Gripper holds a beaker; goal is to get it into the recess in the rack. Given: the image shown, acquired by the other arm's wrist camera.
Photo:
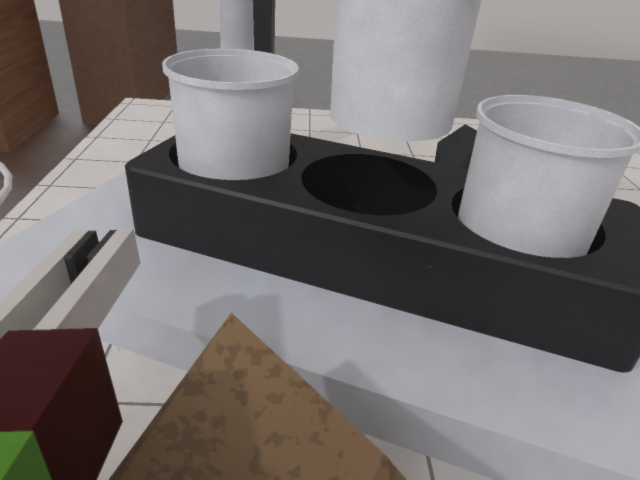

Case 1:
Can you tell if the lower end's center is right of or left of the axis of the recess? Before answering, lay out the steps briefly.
Lower end at (390, 118), recess at (368, 181)
Gap along the axis ≈ 21.4 mm
Pushed straight in, it lands at (382, 177)
Its miss has a component of 12.5 px right
Scale that way ≈ 2.85 px/mm
Offset = 12.5 / 2.85 = 4.4 mm
Answer: Right
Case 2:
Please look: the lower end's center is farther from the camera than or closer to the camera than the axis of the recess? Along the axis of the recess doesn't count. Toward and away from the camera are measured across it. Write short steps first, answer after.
Lower end at (390, 118), recess at (368, 181)
Gap along the axis ≈ 21.4 mm
Pushed straight in, it lands at (382, 177)
Its miss has a component of 5.6 px farther from the camera
Scale that way ≈ 1.22 px/mm
Offset = 5.6 / 1.22 = 4.6 mm
Answer: Farther
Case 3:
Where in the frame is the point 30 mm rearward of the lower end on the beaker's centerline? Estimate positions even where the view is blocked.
(404, 21)
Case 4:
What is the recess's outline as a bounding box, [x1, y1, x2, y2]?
[301, 154, 437, 215]
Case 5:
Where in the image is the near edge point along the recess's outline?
(363, 214)
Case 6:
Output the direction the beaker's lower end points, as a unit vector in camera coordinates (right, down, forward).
[-0.06, 0.84, 0.53]
